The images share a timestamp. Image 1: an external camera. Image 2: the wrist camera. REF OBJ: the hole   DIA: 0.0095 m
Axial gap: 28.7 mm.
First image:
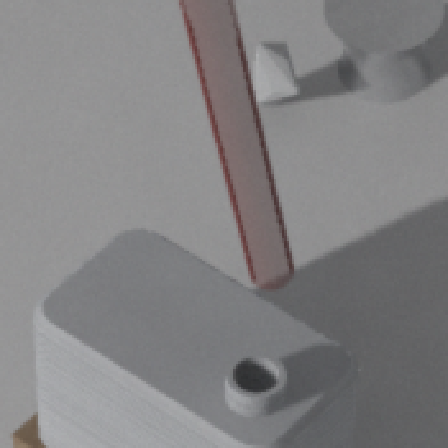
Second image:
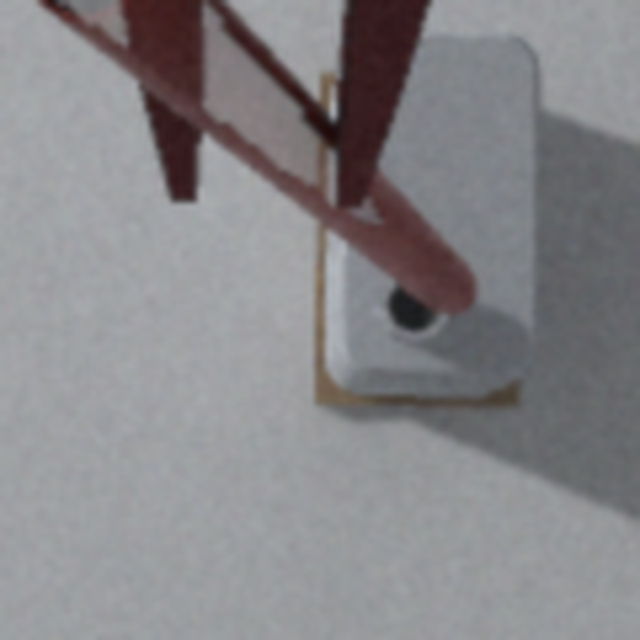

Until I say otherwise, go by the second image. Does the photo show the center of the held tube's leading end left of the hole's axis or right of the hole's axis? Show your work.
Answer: Tip at [449, 287], hole at [414, 305]
Gap along the axis ≈ 28.7 mm
Pushed straight in, it lands at [430, 309]
Its miss has a component of 15.6 px right
Scale that way ≈ 5.78 px/mm
Offset = 15.6 / 5.78 = 2.7 mm
Answer: Right

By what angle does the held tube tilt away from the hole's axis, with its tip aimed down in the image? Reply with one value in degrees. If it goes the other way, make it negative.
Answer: 0

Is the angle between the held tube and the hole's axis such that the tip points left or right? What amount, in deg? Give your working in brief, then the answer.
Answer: Tip at [449, 287]
50 mm back along its center line: [393, 235]
If it were straight, that would be at [496, 234]
The difference has a component of 102.0 px left
At about 7.95 px/mm, that's 102.0 / 7.95 = 12.8 mm
Its back end leans asin(12.8 / 50) = 15° that way, so its tip points right
Answer: 15° right
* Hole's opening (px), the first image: [256, 374]
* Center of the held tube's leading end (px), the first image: [272, 270]
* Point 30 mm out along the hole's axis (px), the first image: [260, 272]
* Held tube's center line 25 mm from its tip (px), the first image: [254, 200]
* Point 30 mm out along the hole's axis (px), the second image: [433, 281]
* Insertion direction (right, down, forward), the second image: [0.02, 0.16, 0.99]
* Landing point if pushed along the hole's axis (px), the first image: [267, 368]
